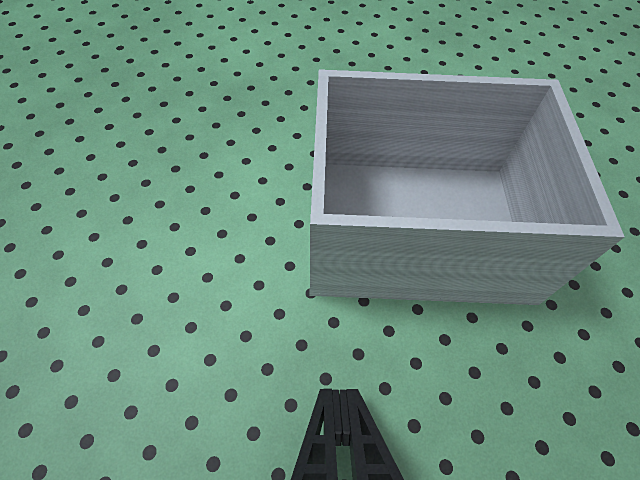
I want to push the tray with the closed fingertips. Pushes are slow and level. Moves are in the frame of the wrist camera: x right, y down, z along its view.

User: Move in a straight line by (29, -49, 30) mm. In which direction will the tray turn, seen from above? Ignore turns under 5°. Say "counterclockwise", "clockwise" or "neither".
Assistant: neither

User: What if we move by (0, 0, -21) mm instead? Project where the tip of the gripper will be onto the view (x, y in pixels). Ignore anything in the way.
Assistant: (342, 422)

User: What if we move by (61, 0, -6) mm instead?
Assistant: (518, 401)

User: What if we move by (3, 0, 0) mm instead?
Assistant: (347, 395)

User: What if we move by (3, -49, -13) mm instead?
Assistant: (350, 258)

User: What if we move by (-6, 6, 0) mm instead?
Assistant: (320, 411)
